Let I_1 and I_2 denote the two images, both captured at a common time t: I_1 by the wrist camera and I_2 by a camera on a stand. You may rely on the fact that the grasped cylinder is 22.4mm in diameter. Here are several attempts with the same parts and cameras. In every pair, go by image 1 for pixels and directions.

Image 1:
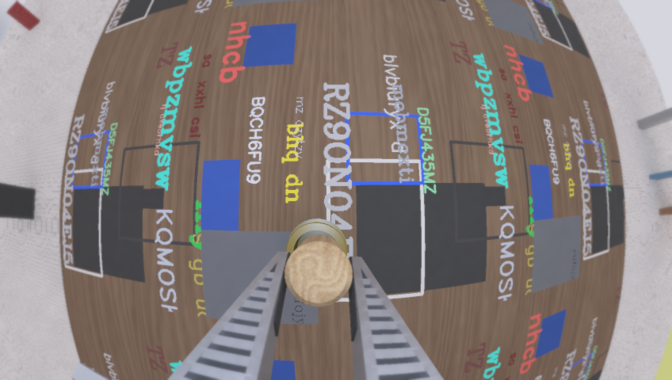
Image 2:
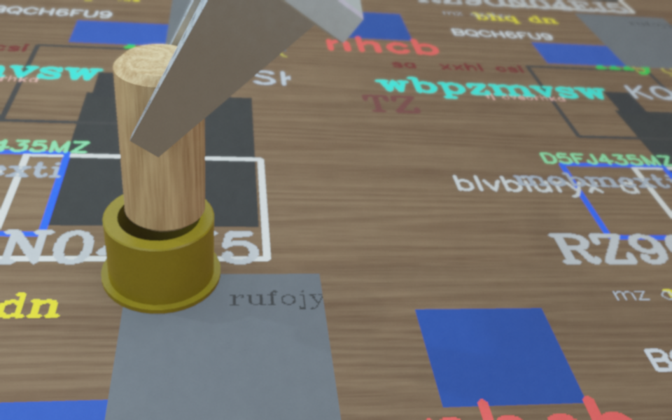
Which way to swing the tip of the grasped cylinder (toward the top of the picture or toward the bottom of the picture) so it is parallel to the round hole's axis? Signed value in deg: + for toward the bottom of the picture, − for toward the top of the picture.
0.0
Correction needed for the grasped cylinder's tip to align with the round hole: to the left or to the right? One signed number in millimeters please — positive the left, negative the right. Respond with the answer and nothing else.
1.7
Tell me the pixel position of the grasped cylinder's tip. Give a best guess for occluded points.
(319, 256)
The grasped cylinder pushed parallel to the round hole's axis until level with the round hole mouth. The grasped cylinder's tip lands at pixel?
(319, 256)
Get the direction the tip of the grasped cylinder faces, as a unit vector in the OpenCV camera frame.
[-0.05, 0.11, 0.99]
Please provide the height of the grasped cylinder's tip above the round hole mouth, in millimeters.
0.2

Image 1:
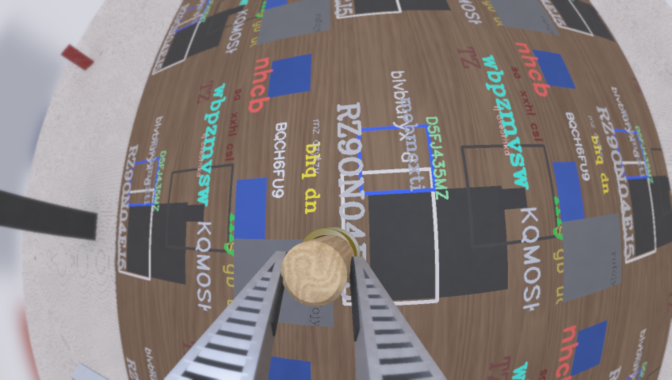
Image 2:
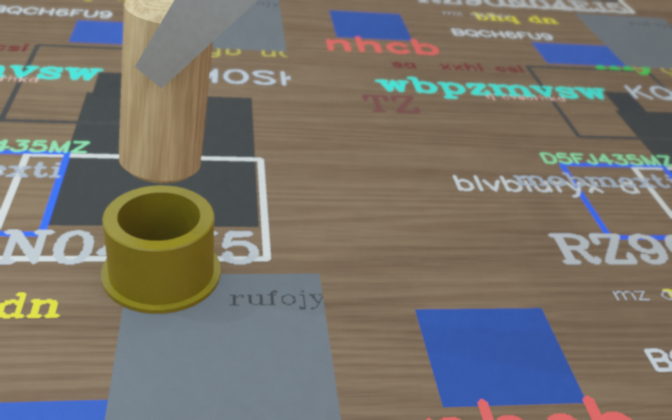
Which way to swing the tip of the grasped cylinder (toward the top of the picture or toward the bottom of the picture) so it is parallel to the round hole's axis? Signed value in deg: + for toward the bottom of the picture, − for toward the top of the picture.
5.2
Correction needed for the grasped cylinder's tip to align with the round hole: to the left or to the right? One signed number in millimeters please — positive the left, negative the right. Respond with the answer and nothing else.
6.6
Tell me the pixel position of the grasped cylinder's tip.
(332, 257)
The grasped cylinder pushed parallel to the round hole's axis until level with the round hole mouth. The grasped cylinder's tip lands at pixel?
(336, 256)
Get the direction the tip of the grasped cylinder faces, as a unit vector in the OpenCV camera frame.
[0.13, 0.12, 0.98]
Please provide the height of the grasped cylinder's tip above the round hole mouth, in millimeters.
12.4

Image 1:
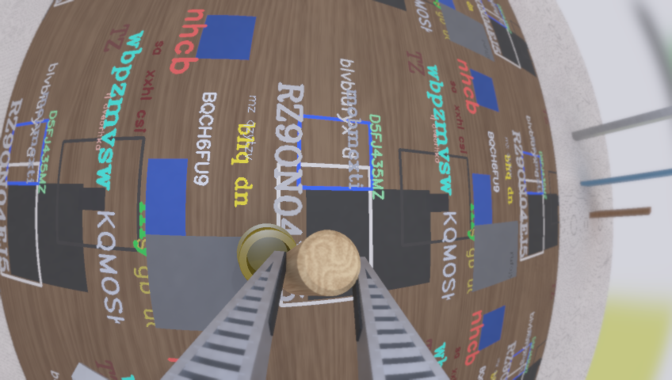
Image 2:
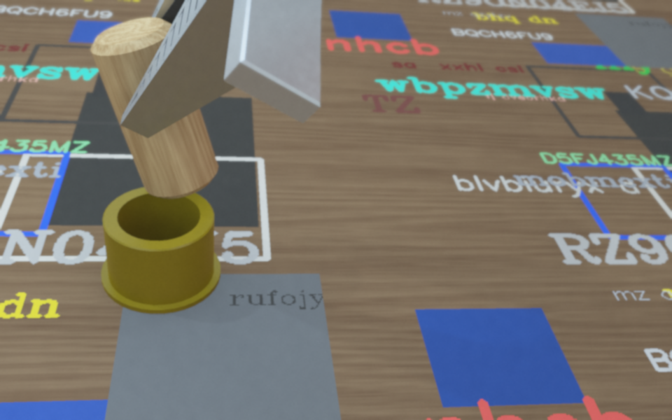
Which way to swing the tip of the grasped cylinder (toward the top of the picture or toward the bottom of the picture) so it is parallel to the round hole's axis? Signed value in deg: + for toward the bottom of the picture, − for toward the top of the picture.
-16.3
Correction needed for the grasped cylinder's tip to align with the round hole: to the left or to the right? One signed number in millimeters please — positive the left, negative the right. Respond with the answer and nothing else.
13.5
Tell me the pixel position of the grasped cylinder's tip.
(297, 272)
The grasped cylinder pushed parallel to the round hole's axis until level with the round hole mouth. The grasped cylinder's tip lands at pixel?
(296, 271)
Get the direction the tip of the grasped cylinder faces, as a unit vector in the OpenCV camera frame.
[-0.37, 0.36, 0.86]
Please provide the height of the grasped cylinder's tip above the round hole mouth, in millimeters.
2.8
